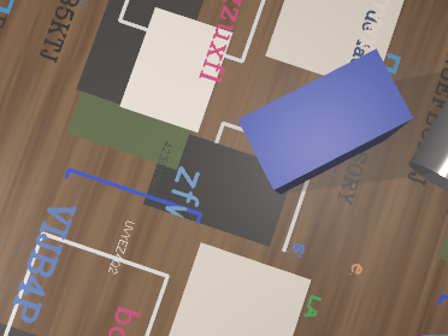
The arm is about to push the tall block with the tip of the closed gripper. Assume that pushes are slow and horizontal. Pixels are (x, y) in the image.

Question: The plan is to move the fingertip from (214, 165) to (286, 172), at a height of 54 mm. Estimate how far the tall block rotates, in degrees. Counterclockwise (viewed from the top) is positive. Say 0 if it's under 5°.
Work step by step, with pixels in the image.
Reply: In the image, it goes mostly right.
The center of mass is at (321, 131). Projected to the push's height, it's at (323, 125).
The push's line passes below the center of mass.
Pushing right, below the center of mass, turns it counterclockwise.
Answer: 14
